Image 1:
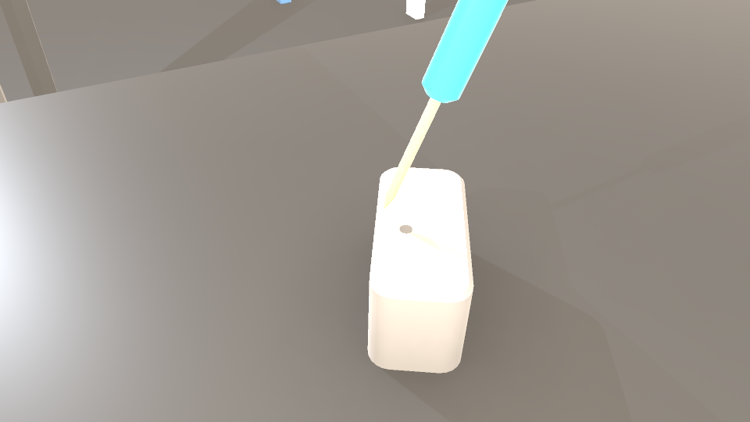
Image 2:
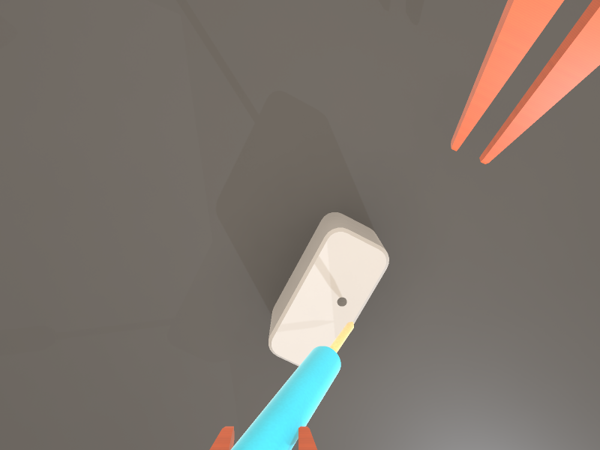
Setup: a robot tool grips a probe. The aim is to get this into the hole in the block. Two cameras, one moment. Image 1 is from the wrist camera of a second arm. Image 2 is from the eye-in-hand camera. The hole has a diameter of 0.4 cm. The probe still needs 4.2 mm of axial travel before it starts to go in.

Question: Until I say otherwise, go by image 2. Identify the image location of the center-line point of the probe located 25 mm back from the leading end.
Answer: [336, 344]
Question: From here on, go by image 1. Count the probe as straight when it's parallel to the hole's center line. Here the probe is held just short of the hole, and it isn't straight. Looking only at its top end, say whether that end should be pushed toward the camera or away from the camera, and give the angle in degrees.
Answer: Toward the camera, 4°
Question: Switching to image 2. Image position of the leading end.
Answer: [352, 322]
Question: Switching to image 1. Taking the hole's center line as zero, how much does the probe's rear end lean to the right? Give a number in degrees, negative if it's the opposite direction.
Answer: 19
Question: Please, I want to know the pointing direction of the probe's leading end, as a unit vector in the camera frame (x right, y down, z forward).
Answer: [-0.35, 0.77, 0.54]
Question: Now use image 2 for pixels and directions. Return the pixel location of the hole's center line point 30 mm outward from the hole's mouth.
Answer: [349, 335]
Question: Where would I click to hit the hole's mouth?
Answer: [342, 301]
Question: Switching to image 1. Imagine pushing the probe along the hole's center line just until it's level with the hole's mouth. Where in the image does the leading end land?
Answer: [383, 218]
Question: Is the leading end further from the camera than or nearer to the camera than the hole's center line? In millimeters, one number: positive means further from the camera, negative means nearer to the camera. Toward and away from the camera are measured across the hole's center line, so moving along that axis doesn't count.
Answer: 4
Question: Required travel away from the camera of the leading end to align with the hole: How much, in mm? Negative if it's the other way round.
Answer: -4
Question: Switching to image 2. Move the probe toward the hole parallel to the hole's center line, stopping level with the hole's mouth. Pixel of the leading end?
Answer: [351, 317]
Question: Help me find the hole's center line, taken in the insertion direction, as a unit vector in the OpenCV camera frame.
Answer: [0.00, -0.23, 0.97]
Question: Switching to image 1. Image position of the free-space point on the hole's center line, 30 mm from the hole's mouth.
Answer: [412, 143]
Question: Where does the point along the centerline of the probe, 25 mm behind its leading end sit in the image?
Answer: [417, 138]
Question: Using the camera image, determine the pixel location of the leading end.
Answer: [384, 208]
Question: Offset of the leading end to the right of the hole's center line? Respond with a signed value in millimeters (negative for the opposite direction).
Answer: -7
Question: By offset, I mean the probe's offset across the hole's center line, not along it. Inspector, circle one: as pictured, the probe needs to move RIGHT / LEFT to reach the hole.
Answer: Right
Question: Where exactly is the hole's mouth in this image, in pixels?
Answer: [406, 229]
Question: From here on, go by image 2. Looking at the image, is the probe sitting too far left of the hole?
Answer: No
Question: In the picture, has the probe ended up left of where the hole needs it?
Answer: No
